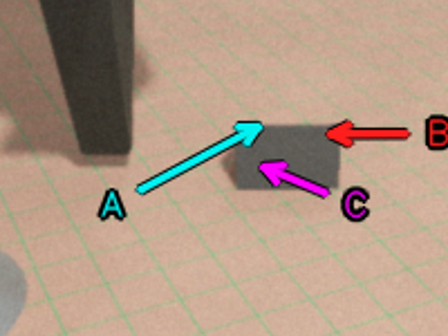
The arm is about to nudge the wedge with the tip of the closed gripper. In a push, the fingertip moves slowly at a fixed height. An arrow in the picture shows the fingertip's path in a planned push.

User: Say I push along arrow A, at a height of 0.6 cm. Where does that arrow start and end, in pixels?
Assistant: From (140, 189) to (258, 126)

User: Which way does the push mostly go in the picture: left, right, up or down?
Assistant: right

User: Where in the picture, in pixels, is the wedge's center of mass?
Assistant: (287, 149)

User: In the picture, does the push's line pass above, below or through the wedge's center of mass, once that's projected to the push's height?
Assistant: Above it

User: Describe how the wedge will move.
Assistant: It slides, and turns clockwise by about 25° (seen from above).
